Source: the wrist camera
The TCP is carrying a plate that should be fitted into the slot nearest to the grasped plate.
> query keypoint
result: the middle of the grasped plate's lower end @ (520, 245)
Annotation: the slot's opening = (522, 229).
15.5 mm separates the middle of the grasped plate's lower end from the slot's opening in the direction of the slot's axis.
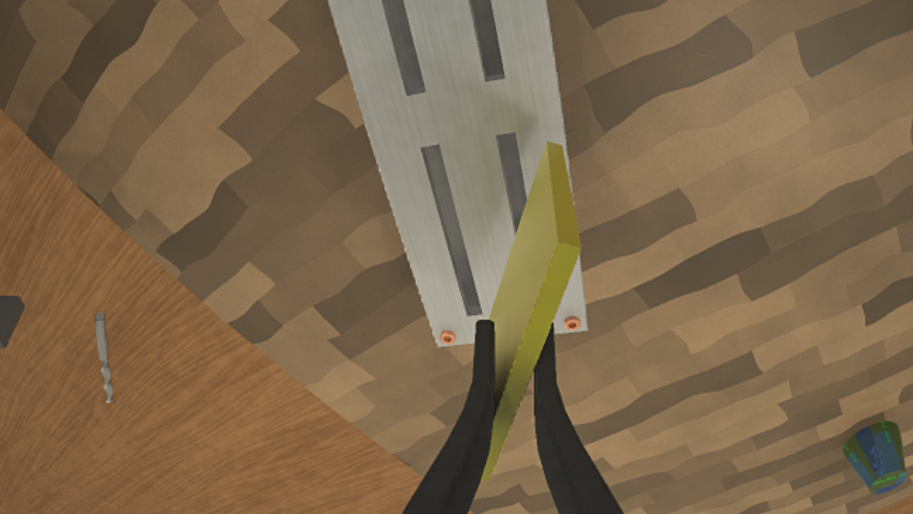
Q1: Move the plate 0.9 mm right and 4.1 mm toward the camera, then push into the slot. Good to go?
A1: No. That move goes the wrong way. Swing the plate's back end 7.4 degrees away from the camera, pivoting on its leading end. Turn it 25.1 degrees counterclockwise, as seen from its back end. Shift the plate 0.9 mm right and 4.1 mm away from the camera. Then push it straight in.
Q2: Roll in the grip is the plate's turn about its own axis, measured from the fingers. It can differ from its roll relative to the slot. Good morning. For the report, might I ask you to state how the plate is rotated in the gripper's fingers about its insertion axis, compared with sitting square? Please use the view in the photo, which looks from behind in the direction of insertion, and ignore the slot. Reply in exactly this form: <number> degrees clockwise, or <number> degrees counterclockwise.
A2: 15.7 degrees clockwise
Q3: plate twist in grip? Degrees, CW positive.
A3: +15.7°
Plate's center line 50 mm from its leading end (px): (518, 346)
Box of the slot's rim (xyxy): [495, 132, 545, 309]
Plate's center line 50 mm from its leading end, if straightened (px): (519, 367)
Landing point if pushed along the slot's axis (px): (520, 218)
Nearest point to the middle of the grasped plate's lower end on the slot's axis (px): (523, 256)
